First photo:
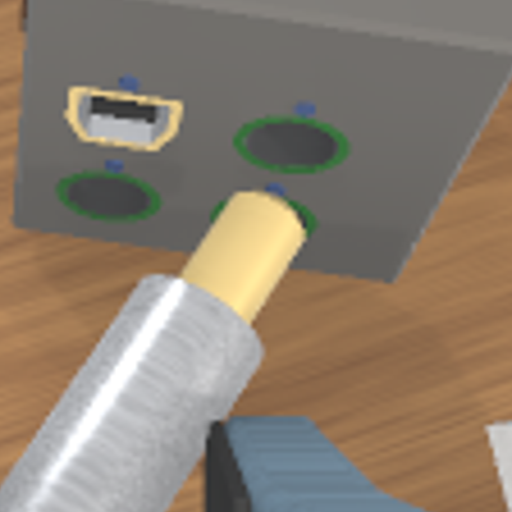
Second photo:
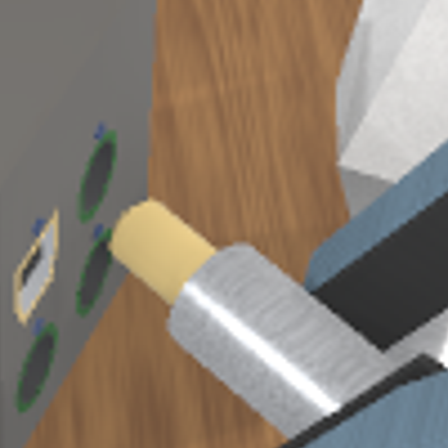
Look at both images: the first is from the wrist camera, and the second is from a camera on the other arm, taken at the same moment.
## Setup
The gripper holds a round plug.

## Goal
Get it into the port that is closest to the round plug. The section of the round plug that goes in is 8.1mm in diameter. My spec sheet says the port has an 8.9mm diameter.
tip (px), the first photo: [273, 210]
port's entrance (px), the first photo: [291, 145]
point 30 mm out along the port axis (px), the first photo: [264, 443]
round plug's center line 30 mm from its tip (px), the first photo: [110, 458]
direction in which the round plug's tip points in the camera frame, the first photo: [0.53, -0.75, 0.38]
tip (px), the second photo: [129, 223]
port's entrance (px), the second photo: [97, 176]
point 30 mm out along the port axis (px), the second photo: [346, 258]
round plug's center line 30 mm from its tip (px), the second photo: [314, 378]
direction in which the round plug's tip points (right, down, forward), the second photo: [-0.64, -0.54, 0.55]
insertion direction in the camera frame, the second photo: [-0.90, -0.30, 0.31]
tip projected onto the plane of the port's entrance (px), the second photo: [95, 212]
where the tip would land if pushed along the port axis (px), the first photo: [277, 170]
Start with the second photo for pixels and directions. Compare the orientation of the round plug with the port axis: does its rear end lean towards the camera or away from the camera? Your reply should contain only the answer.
towards
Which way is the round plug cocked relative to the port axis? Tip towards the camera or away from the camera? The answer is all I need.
away
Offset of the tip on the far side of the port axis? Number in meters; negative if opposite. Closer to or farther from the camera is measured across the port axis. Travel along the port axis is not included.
0.0037
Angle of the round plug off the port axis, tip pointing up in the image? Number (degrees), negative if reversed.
18
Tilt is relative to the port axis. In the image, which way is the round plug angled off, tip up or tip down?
Tip up
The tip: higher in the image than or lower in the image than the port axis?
lower
